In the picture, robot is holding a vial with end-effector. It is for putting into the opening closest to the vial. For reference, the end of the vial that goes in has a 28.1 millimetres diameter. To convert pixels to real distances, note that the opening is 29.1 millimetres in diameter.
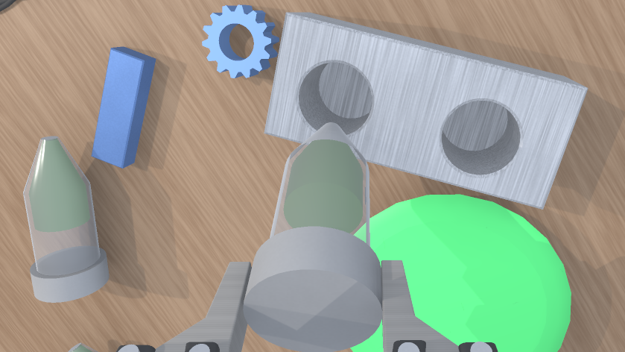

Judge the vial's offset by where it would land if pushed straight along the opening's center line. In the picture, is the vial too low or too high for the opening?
It's too low in the picture.

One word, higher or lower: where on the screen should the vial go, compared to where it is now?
higher

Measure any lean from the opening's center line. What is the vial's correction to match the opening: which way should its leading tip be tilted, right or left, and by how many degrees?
Right, 7.7 degrees

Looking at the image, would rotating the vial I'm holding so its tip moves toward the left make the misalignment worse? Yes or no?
Yes

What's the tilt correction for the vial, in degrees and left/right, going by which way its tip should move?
7.7° right

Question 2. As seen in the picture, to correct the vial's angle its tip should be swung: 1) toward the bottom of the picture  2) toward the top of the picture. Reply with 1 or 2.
1
